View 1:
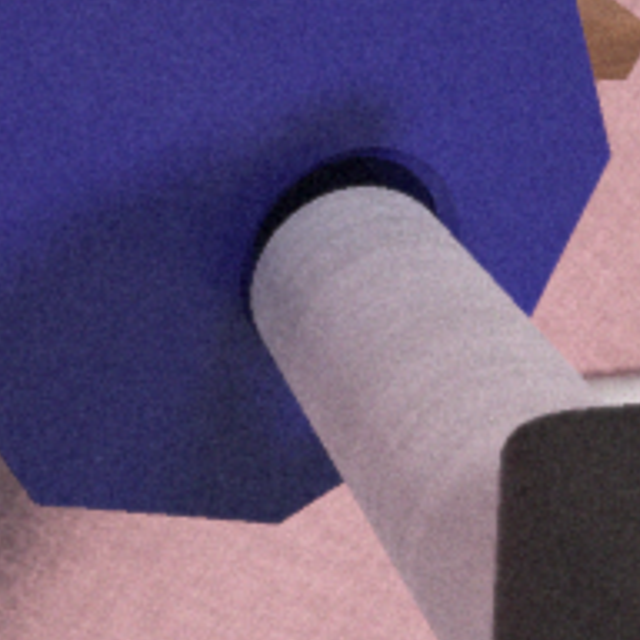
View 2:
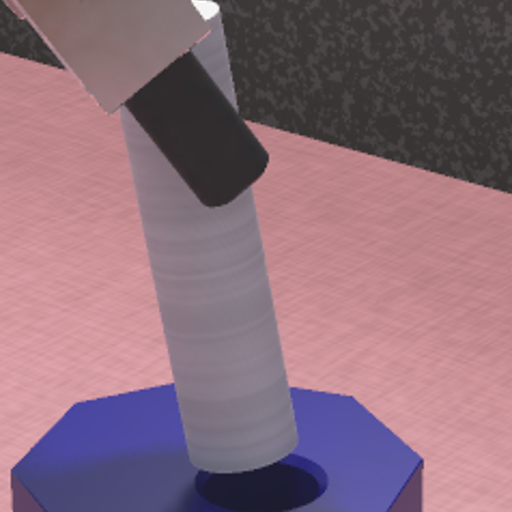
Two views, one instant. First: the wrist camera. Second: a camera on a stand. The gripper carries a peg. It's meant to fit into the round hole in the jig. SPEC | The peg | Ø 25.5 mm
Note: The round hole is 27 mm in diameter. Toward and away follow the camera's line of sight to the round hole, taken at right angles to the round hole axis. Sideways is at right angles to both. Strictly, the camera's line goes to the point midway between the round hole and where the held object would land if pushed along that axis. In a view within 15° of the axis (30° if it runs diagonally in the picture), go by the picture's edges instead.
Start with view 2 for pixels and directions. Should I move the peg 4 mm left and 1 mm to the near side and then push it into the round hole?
Not yet. That move goes the wrong way. Tilt the peg's tail end 9° right and 2° to the near side, pivoting on its leading end. Move the peg 4 mm right and 1 mm to the near side. Then push it straight in.
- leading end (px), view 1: x=353, y=284
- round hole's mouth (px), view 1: x=353, y=260
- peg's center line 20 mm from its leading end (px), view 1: x=405, y=356
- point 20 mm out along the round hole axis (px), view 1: x=427, y=329
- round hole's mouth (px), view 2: x=261, y=481
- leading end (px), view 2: x=243, y=447
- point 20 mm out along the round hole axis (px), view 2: x=261, y=403
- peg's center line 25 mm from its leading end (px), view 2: x=224, y=349
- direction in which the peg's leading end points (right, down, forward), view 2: [0.15, 0.90, 0.40]
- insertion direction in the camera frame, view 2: [-0.02, 0.90, 0.43]
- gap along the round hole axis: 8 mm
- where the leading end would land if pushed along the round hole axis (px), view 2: x=244, y=479
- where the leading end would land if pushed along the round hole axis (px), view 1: x=324, y=258
